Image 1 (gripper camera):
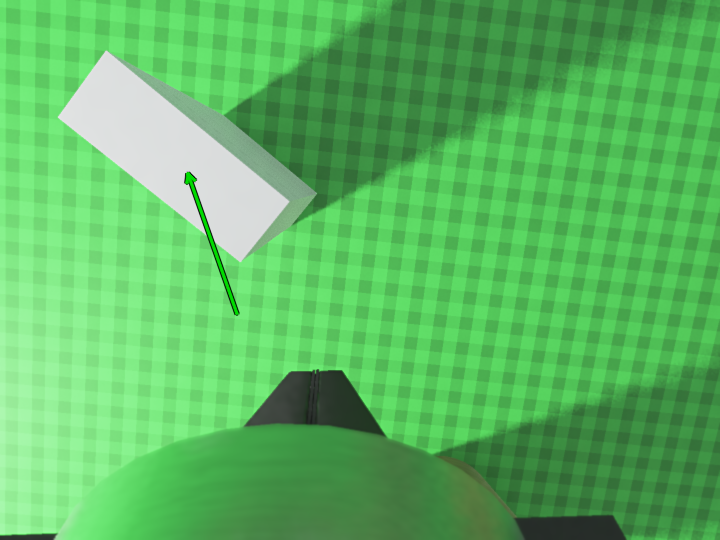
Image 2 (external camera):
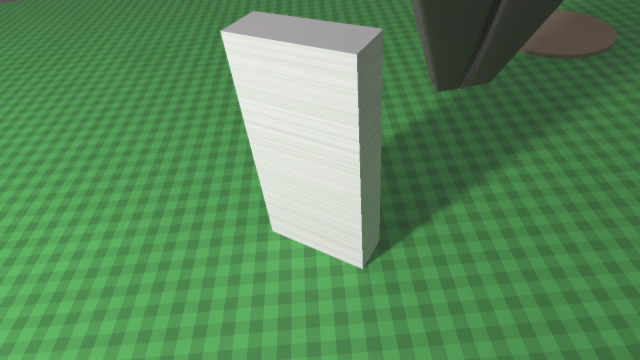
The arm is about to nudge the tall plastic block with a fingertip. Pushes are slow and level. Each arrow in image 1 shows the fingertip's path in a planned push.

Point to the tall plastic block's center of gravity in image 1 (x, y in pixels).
(229, 167)
